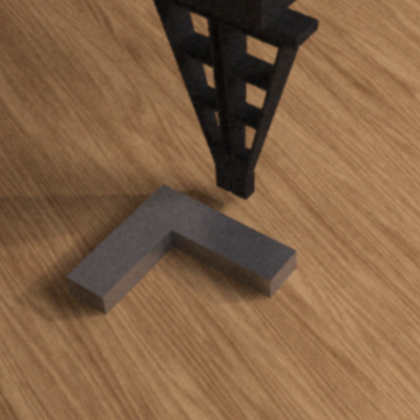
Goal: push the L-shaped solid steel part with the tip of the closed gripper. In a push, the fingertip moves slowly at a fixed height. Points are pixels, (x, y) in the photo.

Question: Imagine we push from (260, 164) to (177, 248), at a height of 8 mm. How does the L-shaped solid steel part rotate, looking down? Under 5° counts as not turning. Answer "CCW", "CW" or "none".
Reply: none
